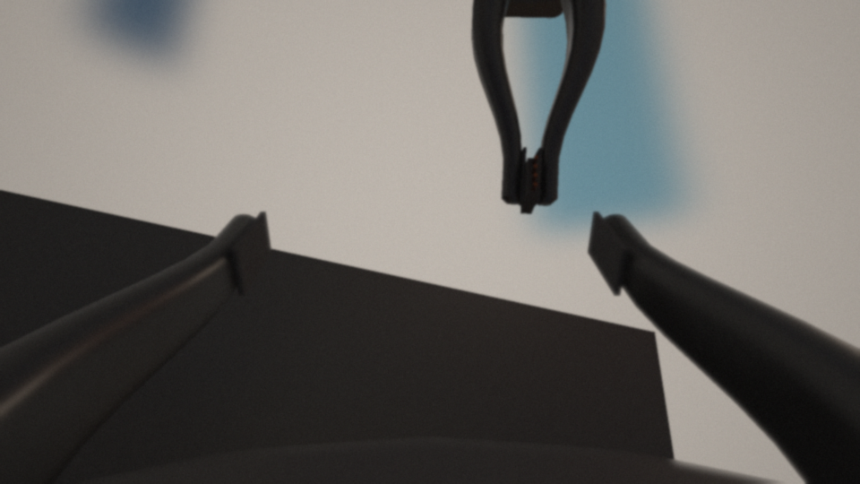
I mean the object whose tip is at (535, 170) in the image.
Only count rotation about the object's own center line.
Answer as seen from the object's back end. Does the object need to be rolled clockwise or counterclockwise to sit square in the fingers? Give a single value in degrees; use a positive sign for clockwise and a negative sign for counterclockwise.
0
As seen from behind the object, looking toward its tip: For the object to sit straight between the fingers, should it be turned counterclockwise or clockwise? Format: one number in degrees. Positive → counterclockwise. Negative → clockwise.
0
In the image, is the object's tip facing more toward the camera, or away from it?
Toward
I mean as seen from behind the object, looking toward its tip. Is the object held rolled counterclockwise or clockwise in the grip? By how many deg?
0°
